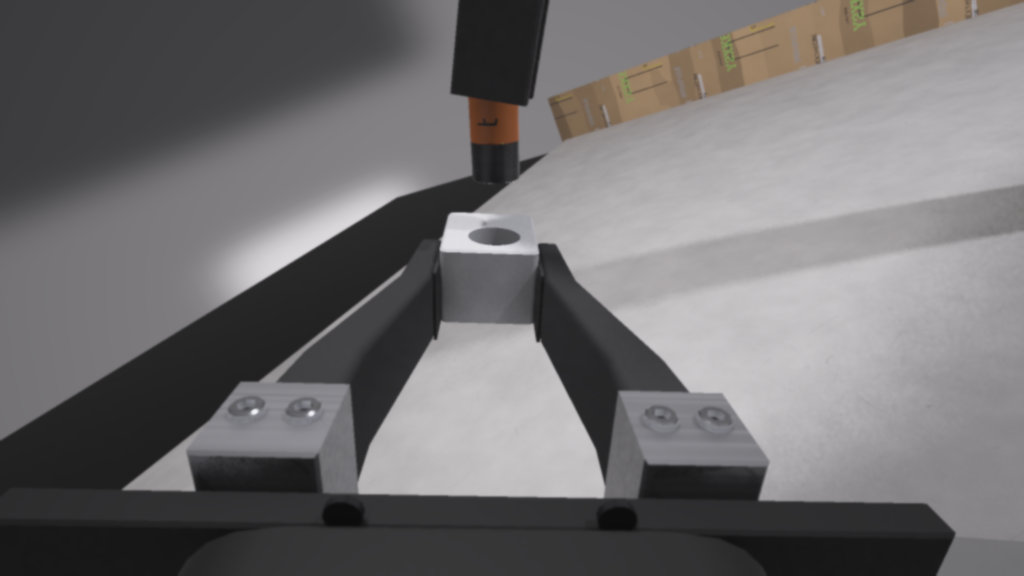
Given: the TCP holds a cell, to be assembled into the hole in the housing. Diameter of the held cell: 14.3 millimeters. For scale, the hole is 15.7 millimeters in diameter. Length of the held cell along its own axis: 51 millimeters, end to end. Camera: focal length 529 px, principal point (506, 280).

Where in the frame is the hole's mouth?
(494, 236)
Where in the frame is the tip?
(496, 178)
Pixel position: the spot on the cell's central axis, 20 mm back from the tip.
(493, 109)
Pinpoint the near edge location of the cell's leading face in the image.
(495, 184)
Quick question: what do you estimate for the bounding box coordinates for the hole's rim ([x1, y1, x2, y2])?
[467, 227, 520, 245]
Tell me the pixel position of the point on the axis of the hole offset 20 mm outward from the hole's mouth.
(496, 169)
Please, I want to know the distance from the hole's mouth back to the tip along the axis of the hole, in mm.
15 mm
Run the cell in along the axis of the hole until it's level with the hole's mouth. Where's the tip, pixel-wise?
(494, 224)
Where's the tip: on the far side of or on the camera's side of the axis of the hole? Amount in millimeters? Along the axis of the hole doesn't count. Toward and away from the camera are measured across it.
far side, 10 mm
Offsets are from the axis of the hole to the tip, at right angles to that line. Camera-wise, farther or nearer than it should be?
Farther
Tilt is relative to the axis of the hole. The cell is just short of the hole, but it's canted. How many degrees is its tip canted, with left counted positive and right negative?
-3.9°
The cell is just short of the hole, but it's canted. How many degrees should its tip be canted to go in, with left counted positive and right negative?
+3.9°
